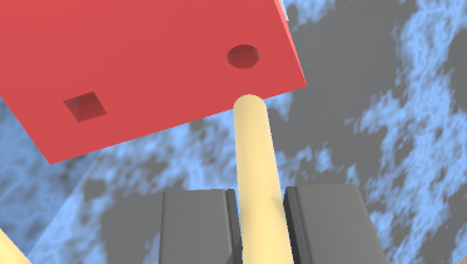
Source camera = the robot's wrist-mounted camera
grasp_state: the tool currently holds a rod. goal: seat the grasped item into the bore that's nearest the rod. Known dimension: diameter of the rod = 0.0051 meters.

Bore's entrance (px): (242, 57)
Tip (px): (249, 110)
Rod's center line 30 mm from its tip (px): (263, 224)
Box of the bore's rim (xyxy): [226, 44, 259, 69]
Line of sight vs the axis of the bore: 42°
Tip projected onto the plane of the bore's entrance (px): (239, 62)
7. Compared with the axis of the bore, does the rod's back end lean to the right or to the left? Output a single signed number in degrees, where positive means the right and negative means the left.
-2
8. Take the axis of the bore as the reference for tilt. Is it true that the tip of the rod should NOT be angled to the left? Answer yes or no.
no
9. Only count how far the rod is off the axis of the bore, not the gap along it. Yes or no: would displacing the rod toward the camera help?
Yes
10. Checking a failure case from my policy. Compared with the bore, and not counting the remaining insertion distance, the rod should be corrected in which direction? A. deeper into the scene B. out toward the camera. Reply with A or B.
B
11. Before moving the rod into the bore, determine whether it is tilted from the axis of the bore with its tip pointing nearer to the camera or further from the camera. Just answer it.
Further
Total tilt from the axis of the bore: 22°
